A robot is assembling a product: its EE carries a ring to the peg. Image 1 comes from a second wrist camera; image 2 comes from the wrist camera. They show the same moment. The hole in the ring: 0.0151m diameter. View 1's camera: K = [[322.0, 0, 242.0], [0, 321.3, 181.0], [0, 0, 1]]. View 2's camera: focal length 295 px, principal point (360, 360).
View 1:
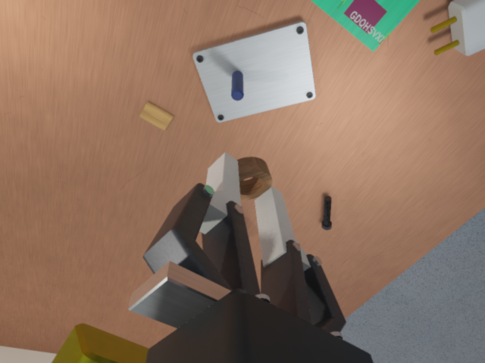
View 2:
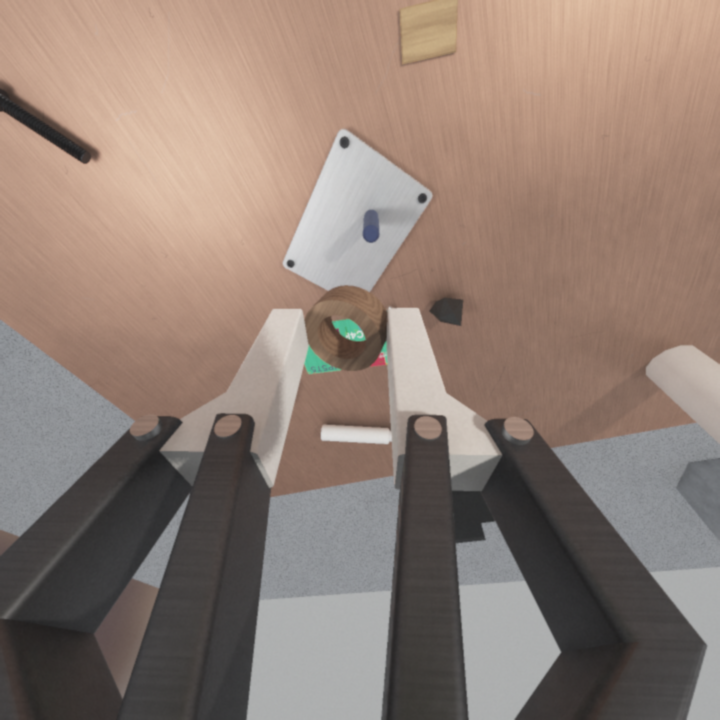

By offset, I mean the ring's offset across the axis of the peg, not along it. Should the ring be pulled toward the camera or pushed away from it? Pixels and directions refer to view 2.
pulled

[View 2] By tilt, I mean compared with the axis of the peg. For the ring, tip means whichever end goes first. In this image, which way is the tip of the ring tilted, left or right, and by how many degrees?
Right, 17 degrees

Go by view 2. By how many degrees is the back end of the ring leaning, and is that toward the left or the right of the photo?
17°, toward the left.
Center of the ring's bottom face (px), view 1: (245, 171)
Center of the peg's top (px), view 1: (237, 95)
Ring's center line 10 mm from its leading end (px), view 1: (249, 186)
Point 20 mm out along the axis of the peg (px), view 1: (237, 108)
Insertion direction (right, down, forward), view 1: [-0.01, -0.64, 0.77]
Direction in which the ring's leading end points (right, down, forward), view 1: [-0.22, -0.77, 0.59]
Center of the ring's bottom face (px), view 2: (353, 321)
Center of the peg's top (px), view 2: (371, 234)
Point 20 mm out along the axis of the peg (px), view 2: (370, 247)
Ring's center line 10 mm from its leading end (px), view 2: (341, 337)
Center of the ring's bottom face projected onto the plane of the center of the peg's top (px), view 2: (361, 236)
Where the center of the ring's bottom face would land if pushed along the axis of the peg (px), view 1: (243, 99)
